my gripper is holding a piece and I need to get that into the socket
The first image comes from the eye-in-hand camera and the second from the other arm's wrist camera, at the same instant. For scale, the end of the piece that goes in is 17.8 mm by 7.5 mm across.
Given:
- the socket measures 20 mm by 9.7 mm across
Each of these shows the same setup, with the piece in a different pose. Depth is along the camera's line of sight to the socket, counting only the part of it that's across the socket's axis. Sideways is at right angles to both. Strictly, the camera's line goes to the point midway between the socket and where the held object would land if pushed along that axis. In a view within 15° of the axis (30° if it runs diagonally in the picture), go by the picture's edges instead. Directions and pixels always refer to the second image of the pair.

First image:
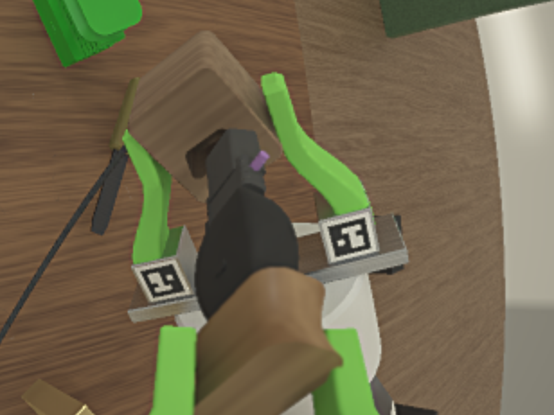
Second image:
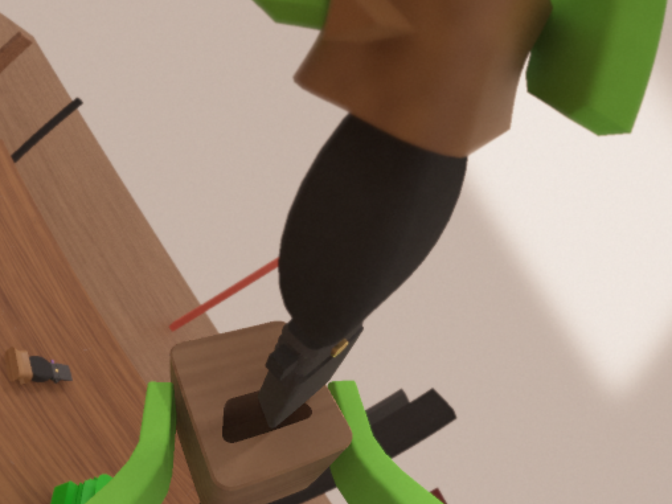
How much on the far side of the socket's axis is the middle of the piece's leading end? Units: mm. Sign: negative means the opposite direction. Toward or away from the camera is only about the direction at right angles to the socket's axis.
3.9
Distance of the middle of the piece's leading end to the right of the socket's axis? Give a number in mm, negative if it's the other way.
3.5
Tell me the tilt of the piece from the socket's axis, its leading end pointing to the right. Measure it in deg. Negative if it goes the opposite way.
-3
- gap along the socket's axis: 4.5 mm

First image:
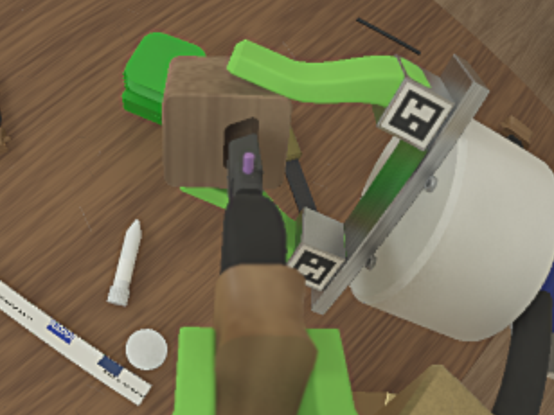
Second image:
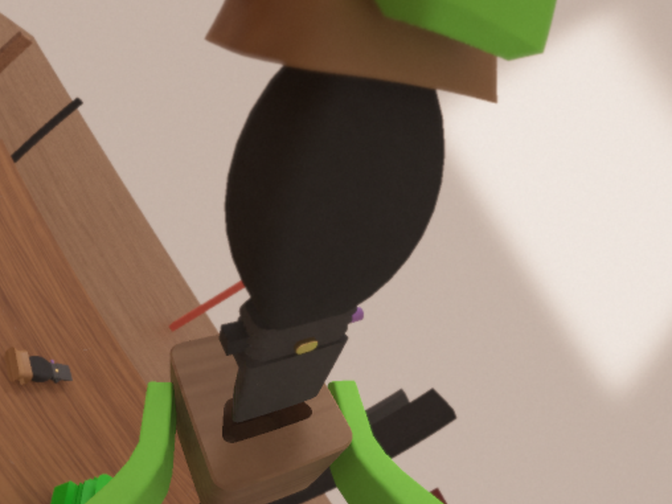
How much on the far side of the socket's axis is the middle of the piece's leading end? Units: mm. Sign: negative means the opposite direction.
0.0
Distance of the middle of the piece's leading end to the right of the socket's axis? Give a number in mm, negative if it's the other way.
0.0
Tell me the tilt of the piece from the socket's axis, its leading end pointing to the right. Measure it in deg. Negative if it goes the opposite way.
0
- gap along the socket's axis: 6.7 mm

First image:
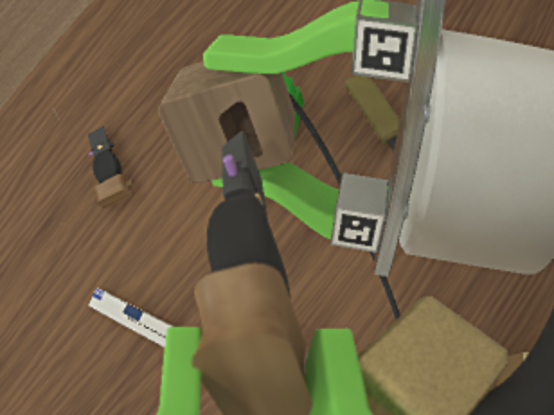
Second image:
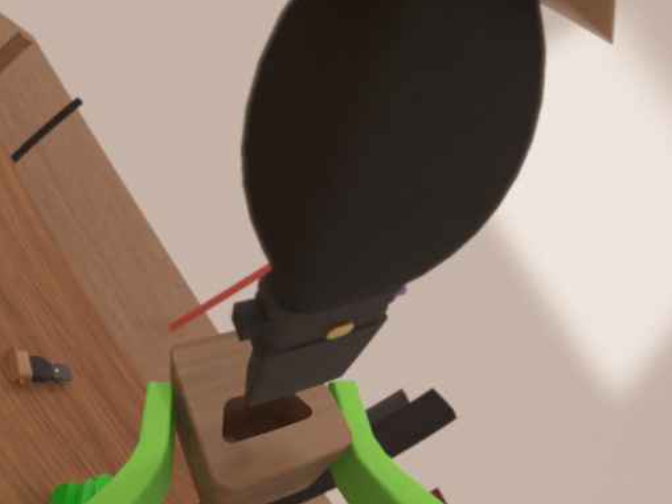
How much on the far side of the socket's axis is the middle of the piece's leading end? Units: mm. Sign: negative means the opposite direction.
-1.8
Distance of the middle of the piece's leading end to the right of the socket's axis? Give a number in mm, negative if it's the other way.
1.7
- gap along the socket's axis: 18.0 mm
